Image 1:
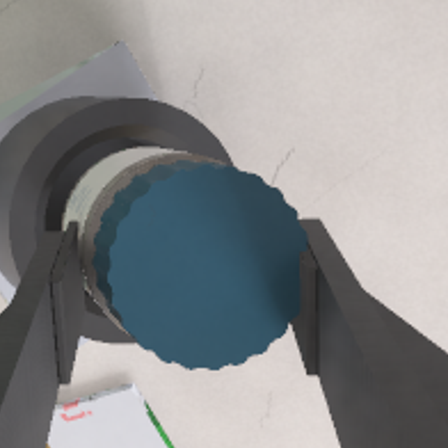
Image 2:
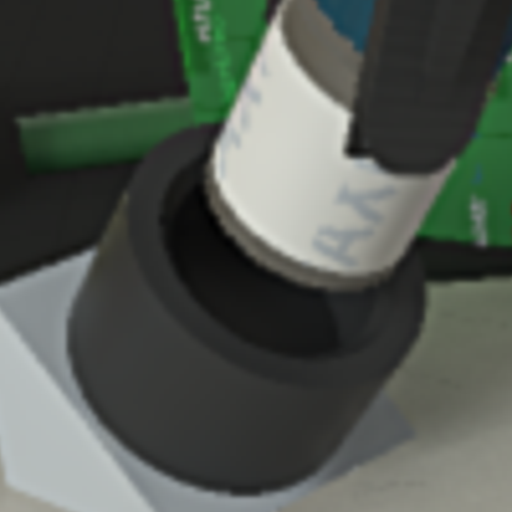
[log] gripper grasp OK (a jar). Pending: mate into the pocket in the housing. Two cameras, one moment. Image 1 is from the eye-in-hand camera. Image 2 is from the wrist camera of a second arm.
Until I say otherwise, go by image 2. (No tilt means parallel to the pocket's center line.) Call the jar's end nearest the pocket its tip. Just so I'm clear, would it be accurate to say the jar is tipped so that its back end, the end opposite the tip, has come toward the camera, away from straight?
No

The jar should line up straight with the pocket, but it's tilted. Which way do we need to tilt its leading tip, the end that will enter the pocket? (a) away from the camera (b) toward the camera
a
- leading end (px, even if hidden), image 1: (140, 228)
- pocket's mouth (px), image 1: (130, 223)
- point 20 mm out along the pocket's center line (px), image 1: (176, 241)
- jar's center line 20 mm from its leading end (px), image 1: (168, 244)
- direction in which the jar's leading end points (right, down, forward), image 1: [-0.12, -0.17, 0.98]
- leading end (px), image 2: (298, 223)
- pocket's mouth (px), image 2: (282, 252)
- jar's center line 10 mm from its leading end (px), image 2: (331, 160)
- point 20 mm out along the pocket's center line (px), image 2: (348, 144)
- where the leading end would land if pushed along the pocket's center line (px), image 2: (281, 251)
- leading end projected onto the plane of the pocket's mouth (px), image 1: (129, 223)
